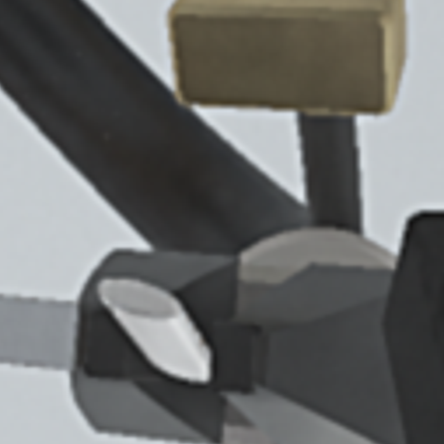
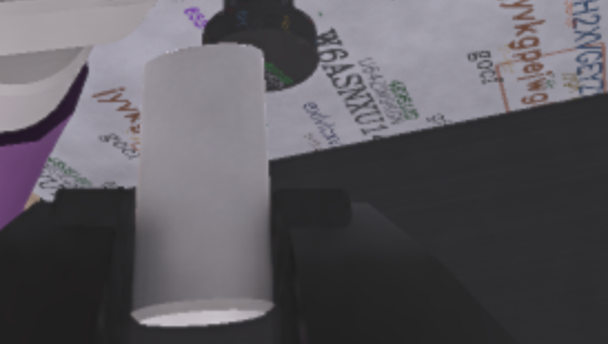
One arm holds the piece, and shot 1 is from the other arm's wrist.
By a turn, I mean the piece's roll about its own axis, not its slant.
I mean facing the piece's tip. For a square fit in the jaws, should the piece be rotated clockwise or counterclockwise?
counterclockwise
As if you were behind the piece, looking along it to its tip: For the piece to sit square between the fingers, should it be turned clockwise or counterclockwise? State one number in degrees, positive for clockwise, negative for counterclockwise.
13
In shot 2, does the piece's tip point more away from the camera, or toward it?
away
